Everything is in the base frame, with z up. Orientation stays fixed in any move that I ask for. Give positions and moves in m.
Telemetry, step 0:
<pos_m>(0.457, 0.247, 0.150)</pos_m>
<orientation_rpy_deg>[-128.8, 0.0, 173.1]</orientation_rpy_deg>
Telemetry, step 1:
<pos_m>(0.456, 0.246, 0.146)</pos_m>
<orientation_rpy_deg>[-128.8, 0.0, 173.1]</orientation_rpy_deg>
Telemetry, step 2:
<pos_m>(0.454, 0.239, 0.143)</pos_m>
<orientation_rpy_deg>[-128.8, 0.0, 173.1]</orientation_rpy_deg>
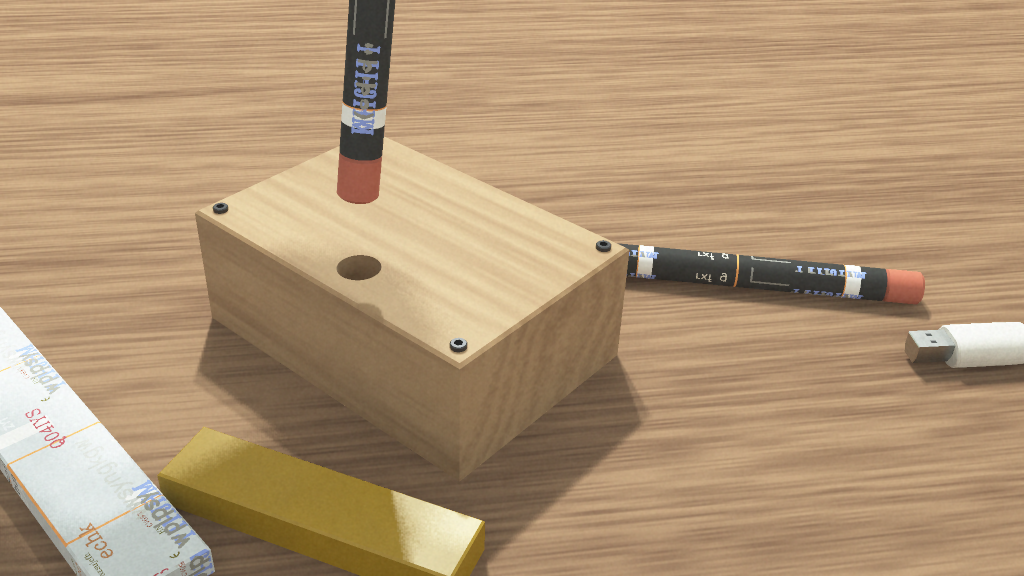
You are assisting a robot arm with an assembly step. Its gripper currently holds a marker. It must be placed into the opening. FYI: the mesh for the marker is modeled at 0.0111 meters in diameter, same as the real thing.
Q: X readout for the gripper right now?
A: 0.454 m
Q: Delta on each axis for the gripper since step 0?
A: (-0.003, -0.008, -0.007)
